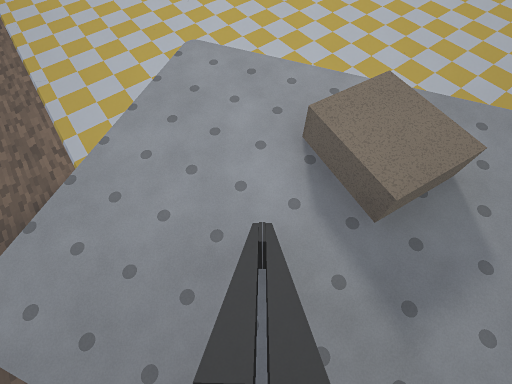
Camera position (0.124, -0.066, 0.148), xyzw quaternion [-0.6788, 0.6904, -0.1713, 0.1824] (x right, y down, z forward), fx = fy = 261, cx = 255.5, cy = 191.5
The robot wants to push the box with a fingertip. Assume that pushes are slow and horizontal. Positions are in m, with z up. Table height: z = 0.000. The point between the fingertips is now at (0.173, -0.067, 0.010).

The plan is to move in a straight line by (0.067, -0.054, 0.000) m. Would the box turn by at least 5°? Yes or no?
Yes

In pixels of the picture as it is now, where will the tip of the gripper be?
(339, 138)
